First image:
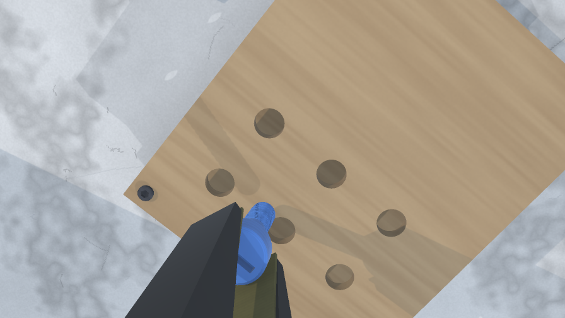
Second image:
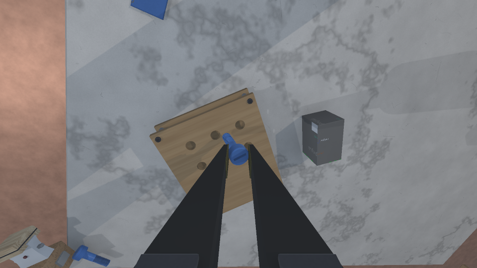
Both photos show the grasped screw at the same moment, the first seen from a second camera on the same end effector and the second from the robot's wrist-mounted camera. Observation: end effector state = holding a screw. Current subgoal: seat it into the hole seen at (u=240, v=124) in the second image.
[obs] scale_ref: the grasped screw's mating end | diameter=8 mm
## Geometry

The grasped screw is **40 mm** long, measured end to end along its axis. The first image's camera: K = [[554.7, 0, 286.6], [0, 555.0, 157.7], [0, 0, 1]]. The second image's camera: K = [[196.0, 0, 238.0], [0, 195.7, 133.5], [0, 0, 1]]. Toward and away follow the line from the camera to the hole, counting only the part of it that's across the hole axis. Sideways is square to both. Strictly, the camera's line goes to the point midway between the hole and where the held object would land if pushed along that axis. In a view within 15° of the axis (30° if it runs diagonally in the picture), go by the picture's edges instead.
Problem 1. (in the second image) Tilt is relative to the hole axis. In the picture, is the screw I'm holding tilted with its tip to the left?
Yes
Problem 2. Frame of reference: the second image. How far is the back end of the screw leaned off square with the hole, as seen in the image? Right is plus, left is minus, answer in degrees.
6°
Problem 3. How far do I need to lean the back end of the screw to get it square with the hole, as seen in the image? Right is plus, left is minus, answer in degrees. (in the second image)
-6°
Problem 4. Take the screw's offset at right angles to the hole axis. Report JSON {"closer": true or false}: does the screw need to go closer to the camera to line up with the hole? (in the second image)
{"closer": true}
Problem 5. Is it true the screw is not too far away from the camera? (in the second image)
No
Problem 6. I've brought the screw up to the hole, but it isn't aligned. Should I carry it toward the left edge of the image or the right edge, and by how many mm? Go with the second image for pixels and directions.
The right edge, 16 mm
